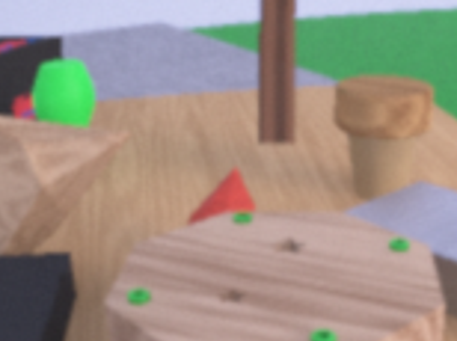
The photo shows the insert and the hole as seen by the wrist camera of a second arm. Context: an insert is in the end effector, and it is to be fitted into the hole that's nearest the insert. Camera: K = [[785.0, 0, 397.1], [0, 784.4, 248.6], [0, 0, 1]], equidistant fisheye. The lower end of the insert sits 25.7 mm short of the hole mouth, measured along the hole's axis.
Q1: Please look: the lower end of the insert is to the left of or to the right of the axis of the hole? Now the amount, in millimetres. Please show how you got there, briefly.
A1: Tip at (275, 144), hole at (287, 246)
Gap along the axis ≈ 25.7 mm
Pushed straight in, it lands at (277, 239)
Its miss has a component of 9.8 px left
Scale that way ≈ 3.89 px/mm
Offset = 9.8 / 3.89 = 2.5 mm
Answer: left, 2.5 mm
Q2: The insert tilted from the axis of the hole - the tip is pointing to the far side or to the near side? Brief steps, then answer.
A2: If it were straight, the insert would be seen about 73° from end-on
It's seen about 91° from end-on
Its back end leans 91 - 73 = 18° to the far side, so its tip points to the near side
Answer: near side
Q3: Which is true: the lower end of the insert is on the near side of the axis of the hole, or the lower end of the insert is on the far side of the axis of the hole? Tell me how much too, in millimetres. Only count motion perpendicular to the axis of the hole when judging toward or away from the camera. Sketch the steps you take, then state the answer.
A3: Tip at (275, 144), hole at (287, 246)
Gap along the axis ≈ 25.7 mm
Pushed straight in, it lands at (277, 239)
Its miss has a component of 7.1 px to the far side
Scale that way ≈ 1.61 px/mm
Offset = 7.1 / 1.61 = 4.4 mm
Answer: far side, 4.4 mm
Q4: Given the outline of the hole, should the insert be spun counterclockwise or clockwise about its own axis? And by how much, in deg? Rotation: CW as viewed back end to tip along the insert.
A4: Unclear from this view: probably between 22° clockwise and 16° counterclockwise. I'd look again from closer, or from another side.
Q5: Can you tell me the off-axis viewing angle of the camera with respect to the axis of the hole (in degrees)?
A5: 65°
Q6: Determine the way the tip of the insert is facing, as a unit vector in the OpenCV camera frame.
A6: [-0.01, 0.99, 0.12]
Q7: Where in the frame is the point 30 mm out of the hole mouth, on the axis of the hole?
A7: (285, 132)
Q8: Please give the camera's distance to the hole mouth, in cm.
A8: 20.0 cm
